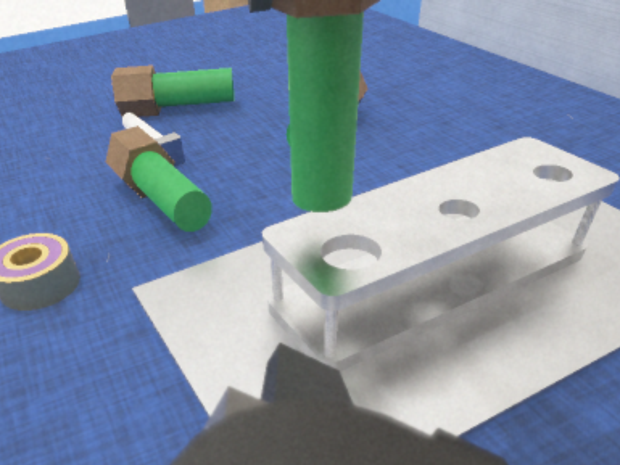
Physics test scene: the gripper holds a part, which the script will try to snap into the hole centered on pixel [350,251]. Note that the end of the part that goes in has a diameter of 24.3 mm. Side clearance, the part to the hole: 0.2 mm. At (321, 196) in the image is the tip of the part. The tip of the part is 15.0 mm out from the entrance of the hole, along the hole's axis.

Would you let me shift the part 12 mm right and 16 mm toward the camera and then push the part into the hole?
Yes. It's already straight, so go ahead.

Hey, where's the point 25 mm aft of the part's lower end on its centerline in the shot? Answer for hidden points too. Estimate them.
(322, 133)

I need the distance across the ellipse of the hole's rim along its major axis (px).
61

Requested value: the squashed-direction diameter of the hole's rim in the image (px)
35

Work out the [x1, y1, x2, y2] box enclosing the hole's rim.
[320, 234, 381, 269]

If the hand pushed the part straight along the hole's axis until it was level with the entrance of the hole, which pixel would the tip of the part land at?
(321, 229)

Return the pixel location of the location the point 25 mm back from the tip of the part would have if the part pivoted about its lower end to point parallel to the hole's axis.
(322, 133)
